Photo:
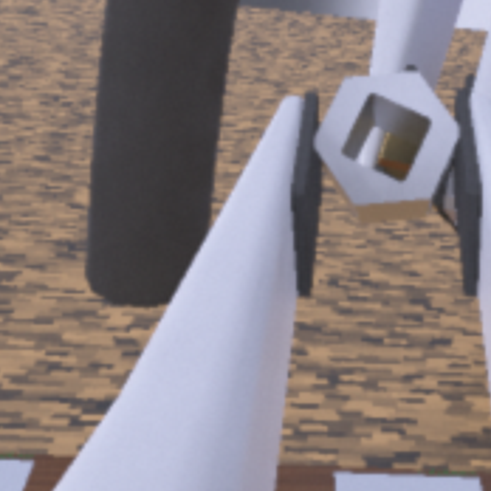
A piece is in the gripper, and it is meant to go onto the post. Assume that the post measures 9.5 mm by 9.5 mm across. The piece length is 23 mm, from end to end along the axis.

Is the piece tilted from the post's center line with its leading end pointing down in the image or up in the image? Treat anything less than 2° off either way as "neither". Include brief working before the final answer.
Leading end at (388, 165)
20 mm back along its center line: (387, 140)
If it were straight, that would be at (342, 128)
The difference has a component of 14.9 px down in the image
At about 6.7 px/mm, that's 14.9 / 6.7 = 2.2 mm
Its tail end leans asin(2.2 / 20) = 6° that way, so its leading end points up in the image
=> Up

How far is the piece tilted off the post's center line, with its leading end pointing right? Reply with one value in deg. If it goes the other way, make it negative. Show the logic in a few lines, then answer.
Leading end at (388, 165)
20 mm back along its center line: (387, 140)
If it were straight, that would be at (342, 128)
The difference has a component of 42.2 px right
At about 6.6 px/mm, that's 42.2 / 6.6 = 6.4 mm
Its tail end leans asin(6.4 / 20) = 19° that way, so its leading end points left
=> -19

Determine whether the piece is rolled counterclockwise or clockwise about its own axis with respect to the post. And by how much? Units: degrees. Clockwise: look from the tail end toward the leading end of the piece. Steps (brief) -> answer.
Across its leading end, its midline runs from (338, 142) to (438, 188)
Matched to the post, that would run from (335, 149) to (441, 181)
So it's rolled about 8° clockwise
=> Clockwise, 8°

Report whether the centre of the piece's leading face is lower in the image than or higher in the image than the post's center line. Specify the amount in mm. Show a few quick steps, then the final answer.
Leading end at (388, 165), post at (407, 141)
Gap along the axis ≈ 3.4 mm
Pushed straight on, it lands at (394, 170)
Its miss has a component of 27.7 px down in the image
Scale that way ≈ 5.81 px/mm
Offset = 27.7 / 5.81 = 4.8 mm
=> Lower, 4.8 mm

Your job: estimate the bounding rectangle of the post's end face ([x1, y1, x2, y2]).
[379, 115, 436, 169]

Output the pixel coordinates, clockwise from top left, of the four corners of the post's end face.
(393, 115), (436, 124), (422, 169), (379, 159)

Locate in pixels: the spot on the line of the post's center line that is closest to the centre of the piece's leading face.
(401, 135)
